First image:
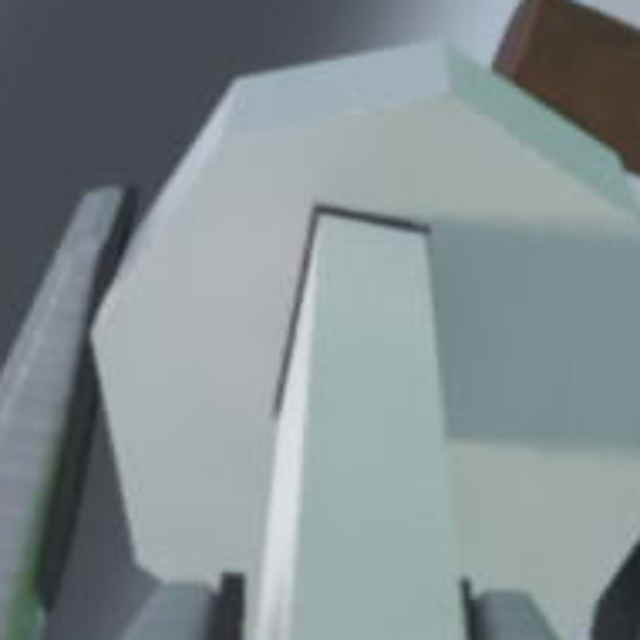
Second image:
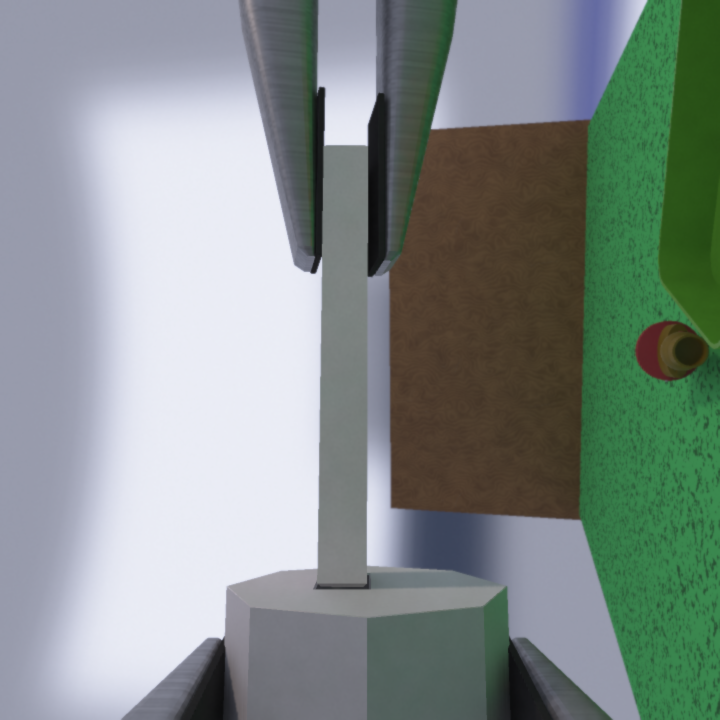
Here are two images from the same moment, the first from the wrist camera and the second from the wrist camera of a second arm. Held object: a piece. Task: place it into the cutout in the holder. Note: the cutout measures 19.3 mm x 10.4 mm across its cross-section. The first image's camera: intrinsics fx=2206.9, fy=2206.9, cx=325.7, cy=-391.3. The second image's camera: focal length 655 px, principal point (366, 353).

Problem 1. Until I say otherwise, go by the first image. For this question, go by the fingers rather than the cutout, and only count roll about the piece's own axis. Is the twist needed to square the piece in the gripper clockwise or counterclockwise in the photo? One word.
counterclockwise
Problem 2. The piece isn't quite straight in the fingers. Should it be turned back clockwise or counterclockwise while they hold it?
It should be turned back counterclockwise, 10 degrees.
